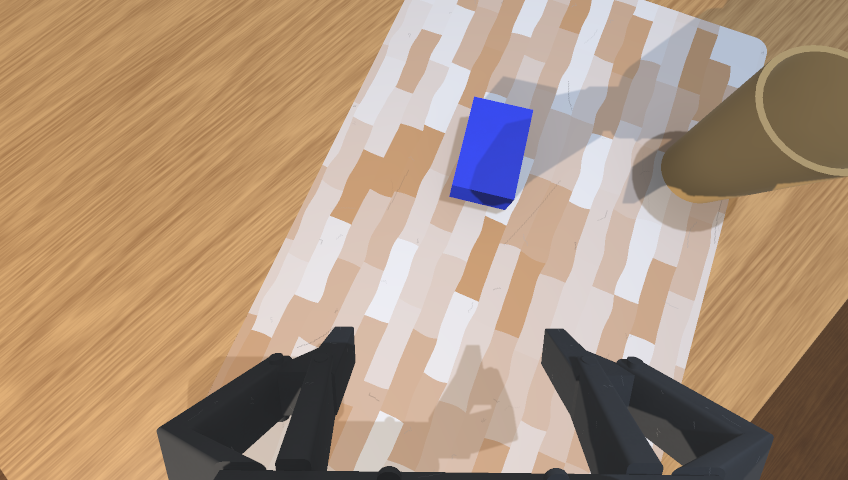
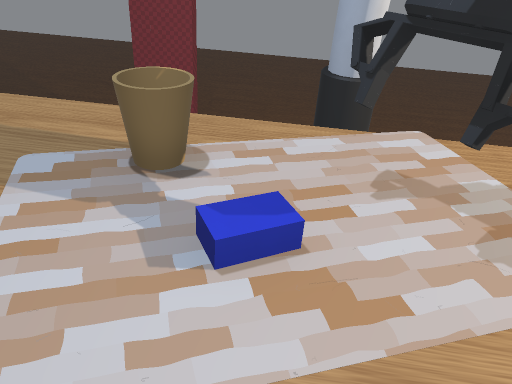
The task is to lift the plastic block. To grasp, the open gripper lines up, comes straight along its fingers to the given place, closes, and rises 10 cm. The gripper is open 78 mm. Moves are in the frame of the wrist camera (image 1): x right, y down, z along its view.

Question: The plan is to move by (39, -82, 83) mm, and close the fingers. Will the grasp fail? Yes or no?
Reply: No
